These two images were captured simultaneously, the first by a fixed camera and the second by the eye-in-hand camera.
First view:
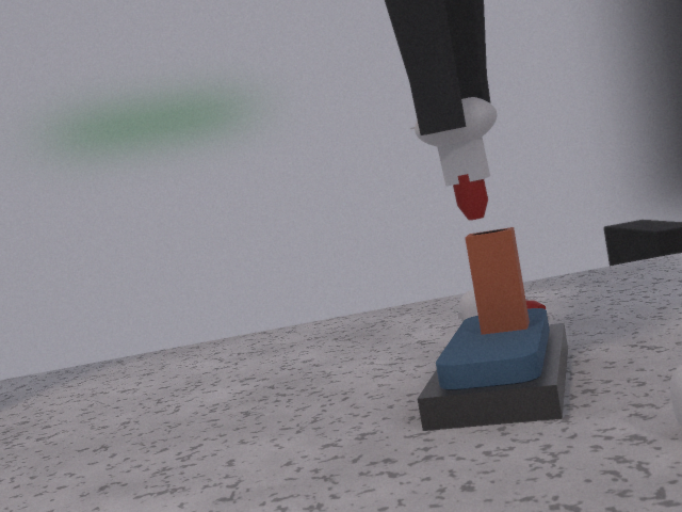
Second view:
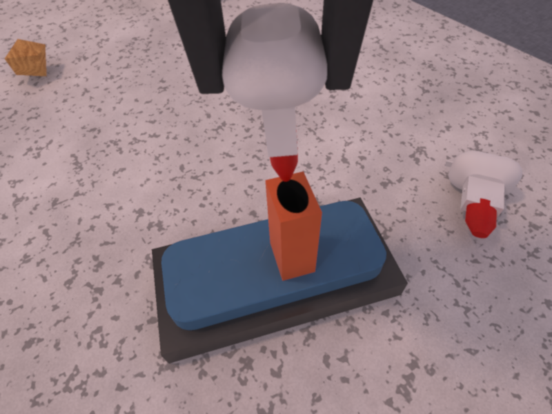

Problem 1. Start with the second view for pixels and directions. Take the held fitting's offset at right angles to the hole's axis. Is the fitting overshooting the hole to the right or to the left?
left
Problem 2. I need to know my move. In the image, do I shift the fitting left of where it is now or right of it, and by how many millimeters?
Right of it, 2.1 mm
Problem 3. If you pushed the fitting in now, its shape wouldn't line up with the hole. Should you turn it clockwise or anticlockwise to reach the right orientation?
Turn it anticlockwise.
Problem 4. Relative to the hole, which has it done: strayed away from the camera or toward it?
away
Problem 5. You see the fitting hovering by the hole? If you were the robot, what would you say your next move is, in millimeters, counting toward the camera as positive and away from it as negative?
+3.7 mm
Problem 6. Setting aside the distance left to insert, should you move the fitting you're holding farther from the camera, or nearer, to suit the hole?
Nearer
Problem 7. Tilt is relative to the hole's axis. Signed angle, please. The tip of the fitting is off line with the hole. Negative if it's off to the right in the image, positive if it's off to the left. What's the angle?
-3°
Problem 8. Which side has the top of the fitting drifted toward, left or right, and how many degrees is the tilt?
Left, 3°
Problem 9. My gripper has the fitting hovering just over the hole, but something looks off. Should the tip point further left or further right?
Further left.
